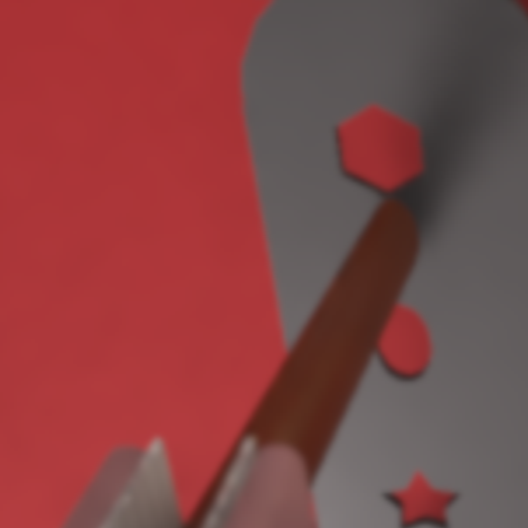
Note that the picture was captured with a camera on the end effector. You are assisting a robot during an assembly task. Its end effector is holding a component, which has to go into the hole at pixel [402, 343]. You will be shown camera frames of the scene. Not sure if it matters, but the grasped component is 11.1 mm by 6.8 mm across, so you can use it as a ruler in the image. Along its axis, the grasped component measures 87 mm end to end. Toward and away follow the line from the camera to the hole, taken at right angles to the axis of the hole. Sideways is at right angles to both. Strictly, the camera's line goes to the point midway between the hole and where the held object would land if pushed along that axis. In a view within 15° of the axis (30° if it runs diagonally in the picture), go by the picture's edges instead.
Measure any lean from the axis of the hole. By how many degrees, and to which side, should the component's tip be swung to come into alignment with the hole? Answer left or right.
2.1 degrees, left
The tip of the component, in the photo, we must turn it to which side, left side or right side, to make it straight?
left
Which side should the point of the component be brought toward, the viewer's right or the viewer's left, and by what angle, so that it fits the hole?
The viewer's left, 2.1°
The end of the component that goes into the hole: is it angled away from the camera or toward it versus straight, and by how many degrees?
Away from the camera, 3.2°
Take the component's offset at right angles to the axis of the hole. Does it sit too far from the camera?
No.
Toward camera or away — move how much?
16 mm away from the camera.
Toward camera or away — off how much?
16 mm toward the camera.
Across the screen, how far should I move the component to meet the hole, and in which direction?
6 mm to the right
